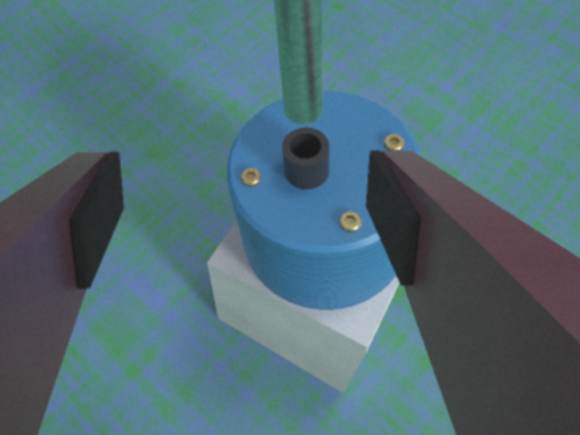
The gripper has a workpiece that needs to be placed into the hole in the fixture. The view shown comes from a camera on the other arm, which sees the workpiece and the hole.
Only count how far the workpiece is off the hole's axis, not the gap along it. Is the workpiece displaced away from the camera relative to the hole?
No
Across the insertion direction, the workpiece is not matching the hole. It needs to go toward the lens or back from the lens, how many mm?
Back from the lens, 35.2 mm.
